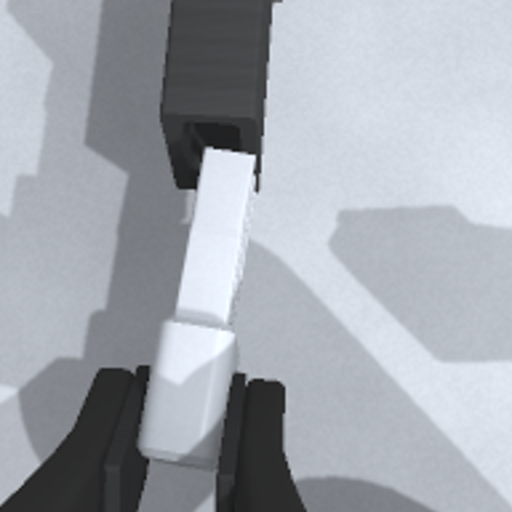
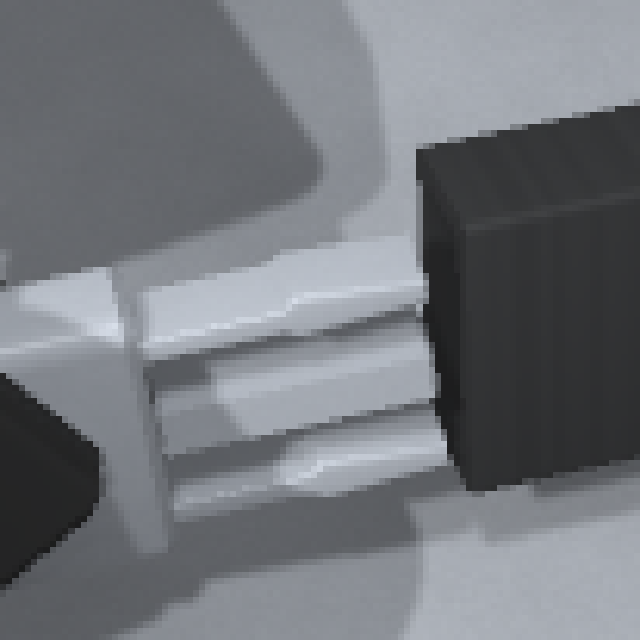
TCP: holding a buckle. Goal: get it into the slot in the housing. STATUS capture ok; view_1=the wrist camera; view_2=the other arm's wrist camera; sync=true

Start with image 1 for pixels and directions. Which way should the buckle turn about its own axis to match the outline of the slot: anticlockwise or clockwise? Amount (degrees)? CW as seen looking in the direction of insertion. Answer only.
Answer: anticlockwise, 1°

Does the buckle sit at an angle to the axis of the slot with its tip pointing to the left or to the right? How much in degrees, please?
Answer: right, 5°

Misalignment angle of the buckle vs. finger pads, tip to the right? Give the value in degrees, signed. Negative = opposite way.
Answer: 5

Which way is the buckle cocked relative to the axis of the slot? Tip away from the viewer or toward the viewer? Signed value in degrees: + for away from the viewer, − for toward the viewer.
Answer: -5

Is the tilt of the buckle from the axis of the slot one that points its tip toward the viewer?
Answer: yes
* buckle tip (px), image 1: (231, 172)
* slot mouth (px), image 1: (213, 156)
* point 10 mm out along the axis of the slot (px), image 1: (207, 223)
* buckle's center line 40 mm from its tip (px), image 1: (181, 459)
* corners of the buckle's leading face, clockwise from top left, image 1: (204, 147), (255, 155), (256, 195), (210, 188)
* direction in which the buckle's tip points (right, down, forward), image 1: [0.17, -0.96, 0.23]
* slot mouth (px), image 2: (444, 323)
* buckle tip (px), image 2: (428, 350)
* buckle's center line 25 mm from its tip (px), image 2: (126, 416)
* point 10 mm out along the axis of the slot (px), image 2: (326, 348)
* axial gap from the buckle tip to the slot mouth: 2.2 mm
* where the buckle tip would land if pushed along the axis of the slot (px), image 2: (455, 344)
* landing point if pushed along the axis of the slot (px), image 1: (233, 157)
